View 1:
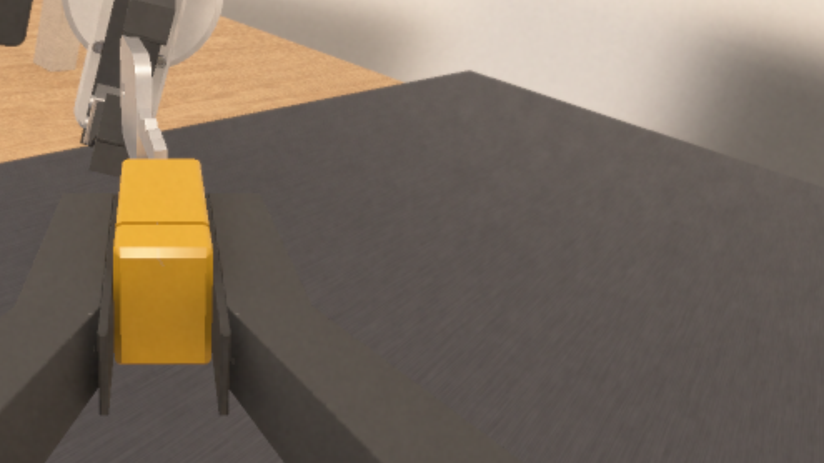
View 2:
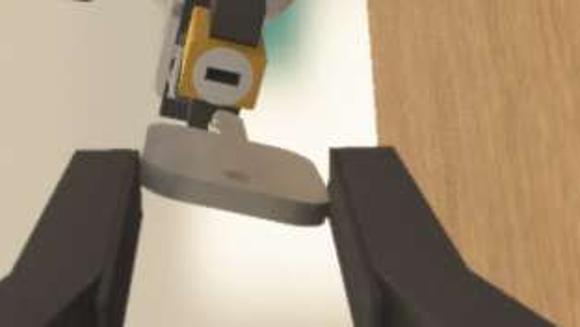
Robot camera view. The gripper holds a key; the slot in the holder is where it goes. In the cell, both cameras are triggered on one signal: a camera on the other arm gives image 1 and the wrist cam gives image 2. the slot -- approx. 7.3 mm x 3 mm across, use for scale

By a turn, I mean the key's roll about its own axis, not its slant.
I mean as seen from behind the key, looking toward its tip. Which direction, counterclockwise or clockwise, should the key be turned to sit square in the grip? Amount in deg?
Counterclockwise, 14°
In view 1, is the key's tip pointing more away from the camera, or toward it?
Toward
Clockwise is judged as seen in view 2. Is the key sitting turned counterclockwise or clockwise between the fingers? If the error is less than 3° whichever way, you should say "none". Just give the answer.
Clockwise
